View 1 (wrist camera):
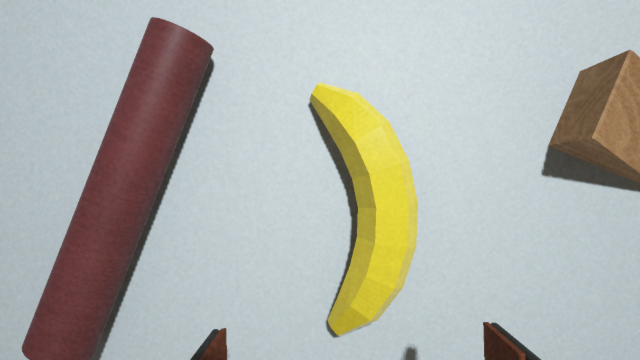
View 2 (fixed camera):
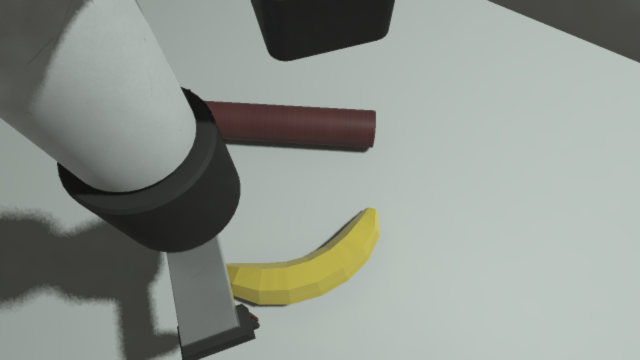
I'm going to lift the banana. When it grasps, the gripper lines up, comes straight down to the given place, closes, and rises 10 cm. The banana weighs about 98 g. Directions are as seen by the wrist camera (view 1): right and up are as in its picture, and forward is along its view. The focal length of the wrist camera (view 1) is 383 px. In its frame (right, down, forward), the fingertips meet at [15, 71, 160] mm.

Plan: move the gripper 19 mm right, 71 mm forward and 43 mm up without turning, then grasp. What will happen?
It's held firmly, and lifts cleanly.

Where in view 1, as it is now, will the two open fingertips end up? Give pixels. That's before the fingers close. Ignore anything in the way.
[286, 229] and [464, 224]
